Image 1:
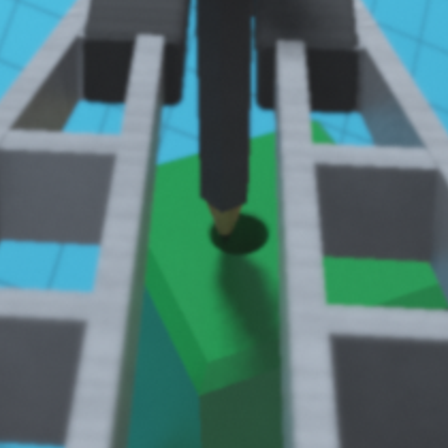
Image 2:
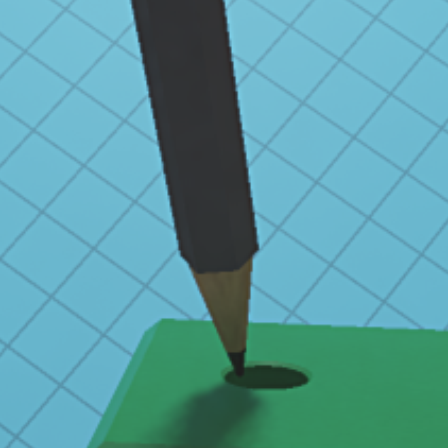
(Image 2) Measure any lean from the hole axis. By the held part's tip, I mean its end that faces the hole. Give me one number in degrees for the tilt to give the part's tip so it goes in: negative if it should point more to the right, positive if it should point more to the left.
+7.9°
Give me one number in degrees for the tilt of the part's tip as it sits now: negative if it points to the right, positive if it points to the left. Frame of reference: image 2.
-7.9°
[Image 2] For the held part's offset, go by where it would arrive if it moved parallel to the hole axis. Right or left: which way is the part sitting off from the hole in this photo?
left
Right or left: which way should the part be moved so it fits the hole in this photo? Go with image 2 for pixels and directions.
right
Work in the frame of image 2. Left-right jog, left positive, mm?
-3 mm
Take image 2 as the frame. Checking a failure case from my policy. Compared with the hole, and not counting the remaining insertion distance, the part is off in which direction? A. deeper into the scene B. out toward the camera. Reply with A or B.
B
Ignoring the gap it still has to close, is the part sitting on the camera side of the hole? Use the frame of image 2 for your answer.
Yes
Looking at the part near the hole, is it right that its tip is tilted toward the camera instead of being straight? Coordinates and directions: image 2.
No
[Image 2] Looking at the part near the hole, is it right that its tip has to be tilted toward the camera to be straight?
Yes
